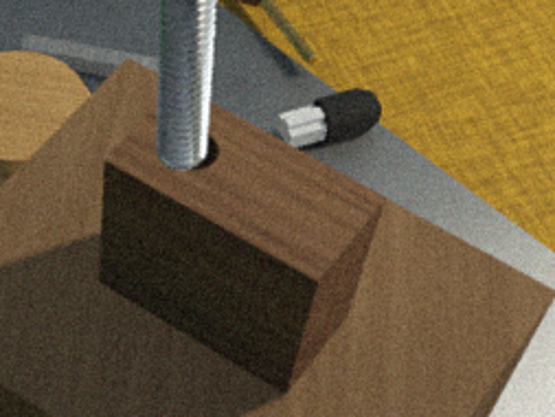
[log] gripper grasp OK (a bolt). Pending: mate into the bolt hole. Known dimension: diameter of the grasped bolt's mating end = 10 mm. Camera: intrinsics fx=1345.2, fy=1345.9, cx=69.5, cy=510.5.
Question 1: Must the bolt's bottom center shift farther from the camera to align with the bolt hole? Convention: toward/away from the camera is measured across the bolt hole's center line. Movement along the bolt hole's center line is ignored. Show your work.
Bottom at (180, 152), bolt hole at (193, 149)
Gap along the axis ≈ 11.0 mm
Pushed straight in, it lands at (176, 189)
Its miss has a component of 41.1 px closer to the camera
Scale that way ≈ 3.69 px/mm
Offset = 41.1 / 3.69 = 11.1 mm
Answer: Yes
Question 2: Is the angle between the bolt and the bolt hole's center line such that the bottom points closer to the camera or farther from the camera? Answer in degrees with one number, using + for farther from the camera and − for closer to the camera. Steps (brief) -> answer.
If it were straight, the bolt would be seen about 42° from end-on
It's seen about 41° from end-on
Its top leans 42 - 41 = 1° closer to the camera, so its bottom points farther from the camera
Answer: 1
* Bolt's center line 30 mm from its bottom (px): (186, 40)
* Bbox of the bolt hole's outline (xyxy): [168, 130, 219, 169]
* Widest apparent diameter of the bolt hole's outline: 51 px
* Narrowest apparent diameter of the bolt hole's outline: 39 px
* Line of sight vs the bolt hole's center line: 42°
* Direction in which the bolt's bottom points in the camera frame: [0.04, 0.44, 0.90]
